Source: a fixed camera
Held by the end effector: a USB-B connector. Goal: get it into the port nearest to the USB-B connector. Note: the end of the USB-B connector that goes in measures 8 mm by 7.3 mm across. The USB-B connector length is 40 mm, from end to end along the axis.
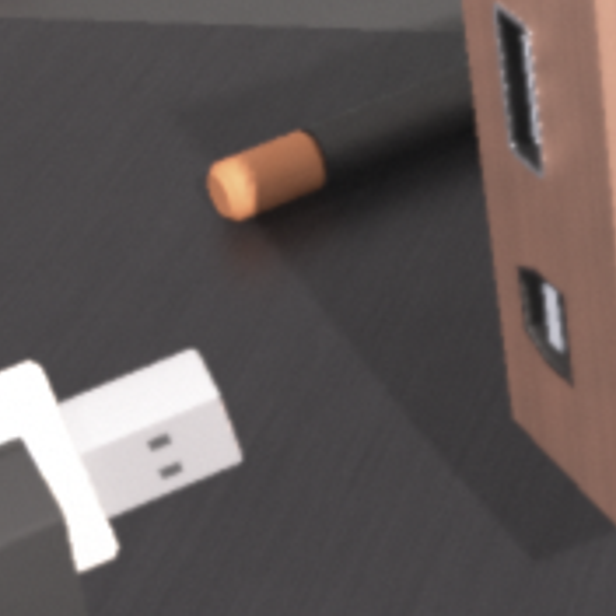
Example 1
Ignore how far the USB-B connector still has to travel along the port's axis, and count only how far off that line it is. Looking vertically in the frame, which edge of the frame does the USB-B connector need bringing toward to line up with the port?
The bottom edge
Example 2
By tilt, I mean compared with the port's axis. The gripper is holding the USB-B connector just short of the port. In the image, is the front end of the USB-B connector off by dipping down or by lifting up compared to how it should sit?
up
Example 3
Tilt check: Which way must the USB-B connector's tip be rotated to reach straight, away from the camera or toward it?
The tip must be rotated 10° away from the camera.
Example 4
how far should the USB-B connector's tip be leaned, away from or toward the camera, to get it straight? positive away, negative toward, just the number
+10°
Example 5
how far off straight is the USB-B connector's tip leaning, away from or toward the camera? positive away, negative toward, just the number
-10°
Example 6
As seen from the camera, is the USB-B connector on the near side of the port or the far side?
far
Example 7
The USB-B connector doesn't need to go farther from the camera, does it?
No, it doesn't.
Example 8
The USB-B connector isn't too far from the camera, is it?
Yes, it is.
